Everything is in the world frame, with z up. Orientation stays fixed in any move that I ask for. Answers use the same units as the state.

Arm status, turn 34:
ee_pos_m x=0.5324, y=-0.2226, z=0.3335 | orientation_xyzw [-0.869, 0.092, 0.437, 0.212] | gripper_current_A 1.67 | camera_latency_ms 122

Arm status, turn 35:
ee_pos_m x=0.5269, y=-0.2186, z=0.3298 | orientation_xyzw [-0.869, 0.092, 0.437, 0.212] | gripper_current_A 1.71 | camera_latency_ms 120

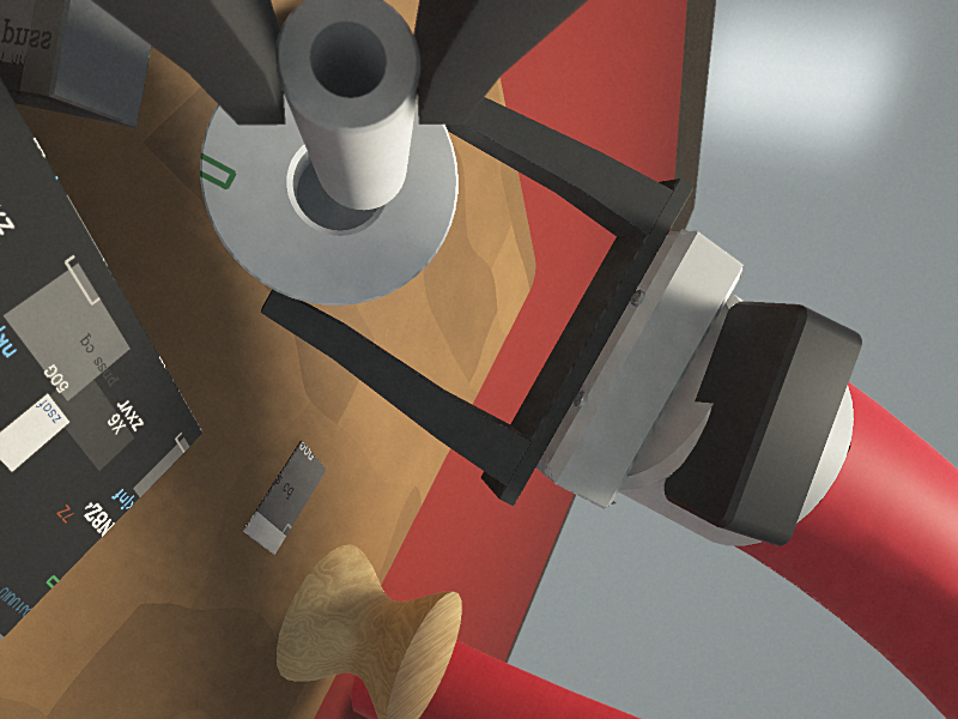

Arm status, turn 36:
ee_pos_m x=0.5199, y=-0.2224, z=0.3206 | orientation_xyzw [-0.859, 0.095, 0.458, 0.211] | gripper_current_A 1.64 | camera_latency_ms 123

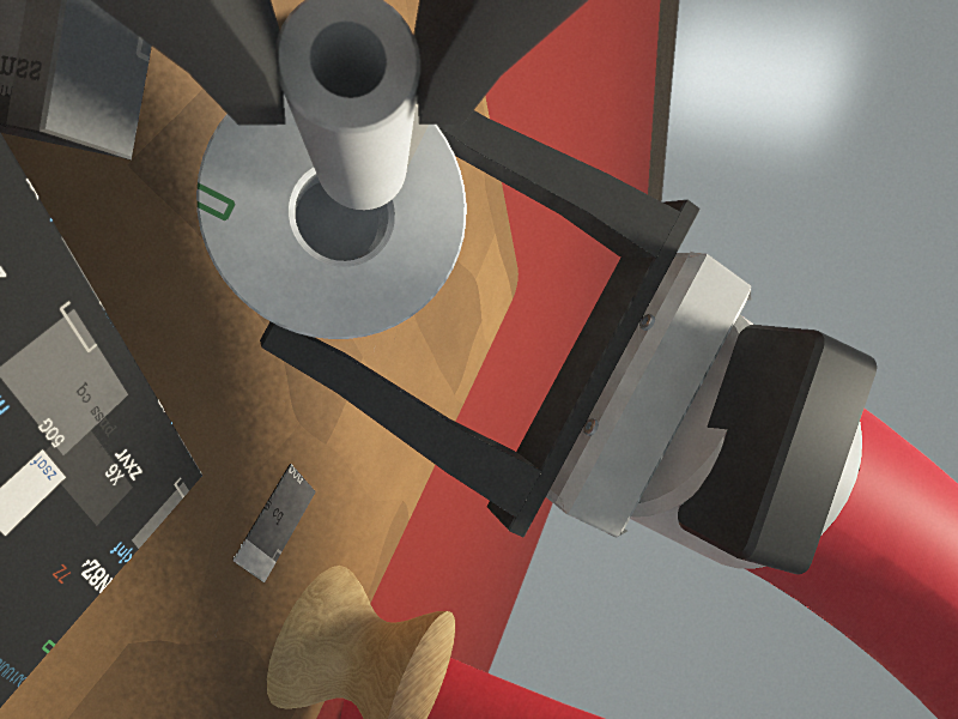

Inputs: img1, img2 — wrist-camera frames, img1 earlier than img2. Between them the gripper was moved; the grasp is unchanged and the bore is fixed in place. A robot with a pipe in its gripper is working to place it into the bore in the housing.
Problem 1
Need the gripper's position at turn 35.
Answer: x=0.5269, y=-0.2186, z=0.3298
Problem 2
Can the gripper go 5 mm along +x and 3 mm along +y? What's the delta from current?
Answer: x=0.0050, y=0.0030, z=0.0000
